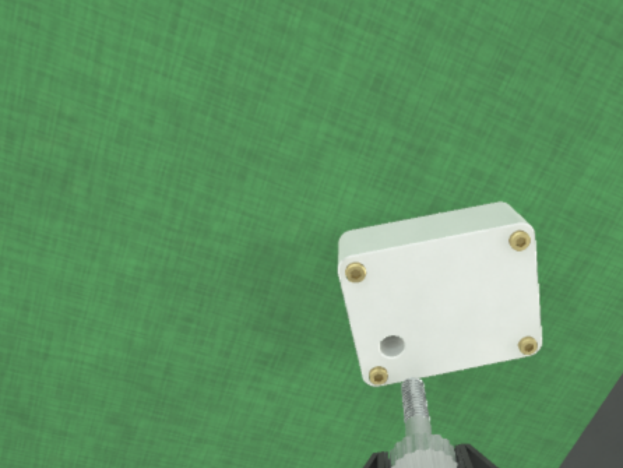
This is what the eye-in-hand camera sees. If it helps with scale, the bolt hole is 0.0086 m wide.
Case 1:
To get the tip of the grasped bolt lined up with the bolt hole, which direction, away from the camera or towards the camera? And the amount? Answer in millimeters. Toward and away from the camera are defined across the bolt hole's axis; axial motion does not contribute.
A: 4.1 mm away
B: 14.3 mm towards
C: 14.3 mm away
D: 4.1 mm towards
B
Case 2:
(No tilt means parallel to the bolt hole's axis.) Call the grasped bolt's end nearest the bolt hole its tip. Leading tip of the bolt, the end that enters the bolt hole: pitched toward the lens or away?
Toward the lens
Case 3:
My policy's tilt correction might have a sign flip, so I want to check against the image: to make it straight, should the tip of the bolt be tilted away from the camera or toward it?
The tip should be tilted away from the camera.
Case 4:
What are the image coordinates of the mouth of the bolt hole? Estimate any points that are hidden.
(392, 347)
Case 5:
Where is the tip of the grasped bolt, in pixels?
(412, 385)
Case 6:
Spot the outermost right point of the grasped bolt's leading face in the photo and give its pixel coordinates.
(423, 384)
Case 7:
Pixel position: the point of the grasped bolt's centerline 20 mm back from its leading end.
(418, 433)
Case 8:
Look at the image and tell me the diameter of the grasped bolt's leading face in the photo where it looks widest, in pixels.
22
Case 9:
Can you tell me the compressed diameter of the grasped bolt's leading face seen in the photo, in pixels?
17
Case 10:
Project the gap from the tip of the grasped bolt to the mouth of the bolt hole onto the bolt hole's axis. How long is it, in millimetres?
3.6 mm
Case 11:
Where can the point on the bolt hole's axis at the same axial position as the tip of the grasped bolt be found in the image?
(393, 353)
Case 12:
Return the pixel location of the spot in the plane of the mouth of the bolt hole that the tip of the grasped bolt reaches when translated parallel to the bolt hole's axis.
(411, 378)
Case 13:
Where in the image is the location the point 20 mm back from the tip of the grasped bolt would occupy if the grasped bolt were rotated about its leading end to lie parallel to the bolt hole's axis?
(421, 430)
